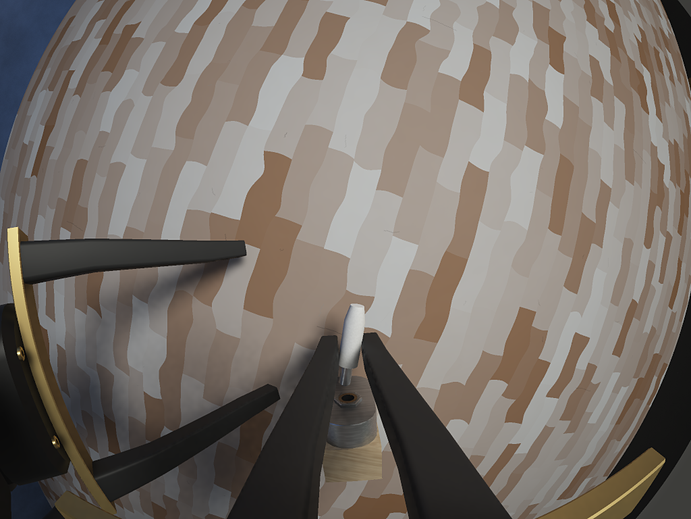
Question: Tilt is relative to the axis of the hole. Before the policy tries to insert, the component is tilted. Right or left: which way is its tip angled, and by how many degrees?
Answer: Left, 12 degrees
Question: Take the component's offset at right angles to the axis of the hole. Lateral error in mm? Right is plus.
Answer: -1.2 mm
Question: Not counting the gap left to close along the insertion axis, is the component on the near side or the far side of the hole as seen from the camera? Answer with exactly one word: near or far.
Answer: far
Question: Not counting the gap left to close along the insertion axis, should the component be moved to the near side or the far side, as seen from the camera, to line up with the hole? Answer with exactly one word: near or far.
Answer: near
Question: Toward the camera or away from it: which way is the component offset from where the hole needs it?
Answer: Away
